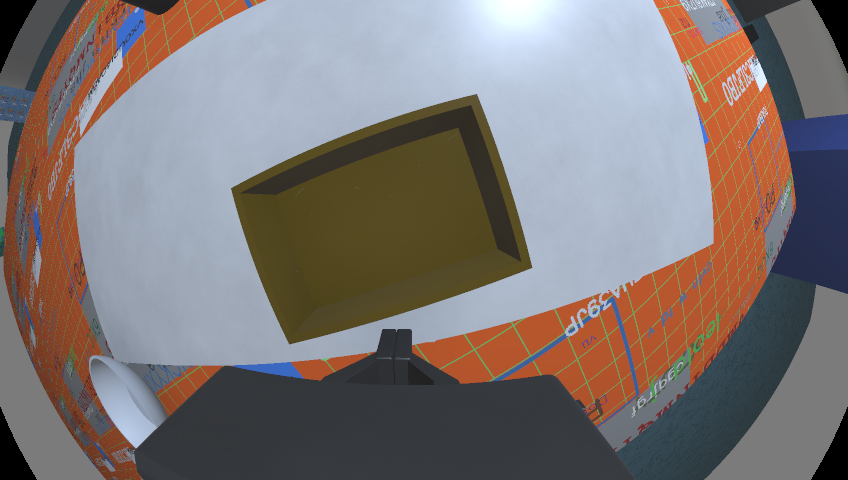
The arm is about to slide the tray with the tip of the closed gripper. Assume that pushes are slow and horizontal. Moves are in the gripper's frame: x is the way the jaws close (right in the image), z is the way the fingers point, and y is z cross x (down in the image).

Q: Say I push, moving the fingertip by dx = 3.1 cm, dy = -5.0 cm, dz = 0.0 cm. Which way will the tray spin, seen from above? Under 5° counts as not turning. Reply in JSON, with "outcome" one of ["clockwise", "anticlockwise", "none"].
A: {"outcome": "anticlockwise"}

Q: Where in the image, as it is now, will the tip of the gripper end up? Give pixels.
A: (457, 254)

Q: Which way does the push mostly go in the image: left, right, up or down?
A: up

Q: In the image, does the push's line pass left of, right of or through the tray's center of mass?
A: Right of it

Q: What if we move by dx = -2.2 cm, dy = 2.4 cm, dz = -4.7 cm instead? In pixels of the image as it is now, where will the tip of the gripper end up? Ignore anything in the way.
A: (345, 436)

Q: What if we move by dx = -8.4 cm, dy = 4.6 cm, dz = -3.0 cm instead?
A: (253, 424)
